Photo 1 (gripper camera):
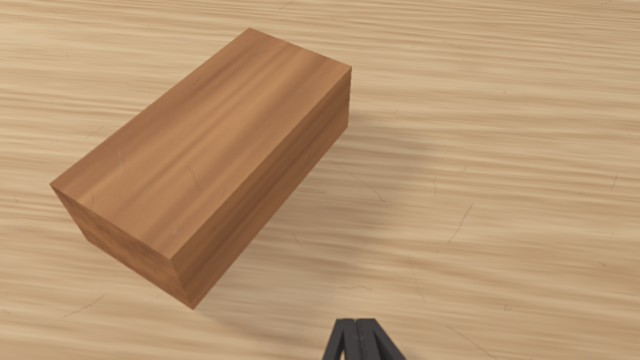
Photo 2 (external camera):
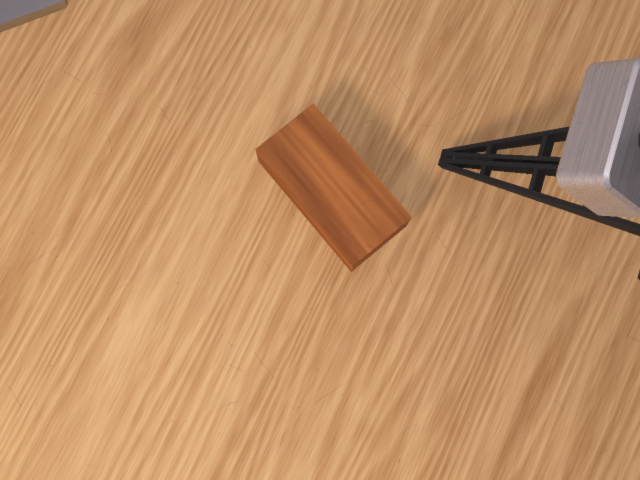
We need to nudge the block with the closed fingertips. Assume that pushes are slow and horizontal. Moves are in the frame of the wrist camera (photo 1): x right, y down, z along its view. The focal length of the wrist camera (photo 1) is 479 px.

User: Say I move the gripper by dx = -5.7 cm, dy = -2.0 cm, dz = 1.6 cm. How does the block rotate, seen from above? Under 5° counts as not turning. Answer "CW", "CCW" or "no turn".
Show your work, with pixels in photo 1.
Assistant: The push goes from (355, 327) to (145, 236).
In photo 1, it goes mostly left.
The center of mass is at (224, 150). Projected to the push's height, it's at (228, 165).
The push's line passes below the center of mass.
Pushing left, below the center of mass, turns it clockwise.
Answer: CW
